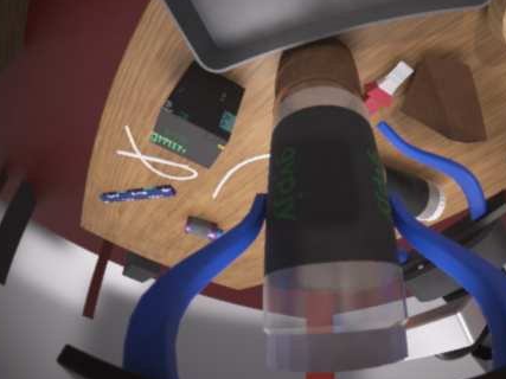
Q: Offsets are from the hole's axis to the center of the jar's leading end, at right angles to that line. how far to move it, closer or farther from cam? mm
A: farther, 18.8 mm

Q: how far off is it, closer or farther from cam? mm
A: closer, 18.8 mm

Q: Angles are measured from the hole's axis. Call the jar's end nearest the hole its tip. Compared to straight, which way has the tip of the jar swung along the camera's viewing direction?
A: Toward the camera

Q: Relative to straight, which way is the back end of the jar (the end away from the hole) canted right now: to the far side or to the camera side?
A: Far side

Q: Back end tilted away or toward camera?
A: away

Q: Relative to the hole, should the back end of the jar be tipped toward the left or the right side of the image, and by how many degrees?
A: Toward the left side, 2 degrees
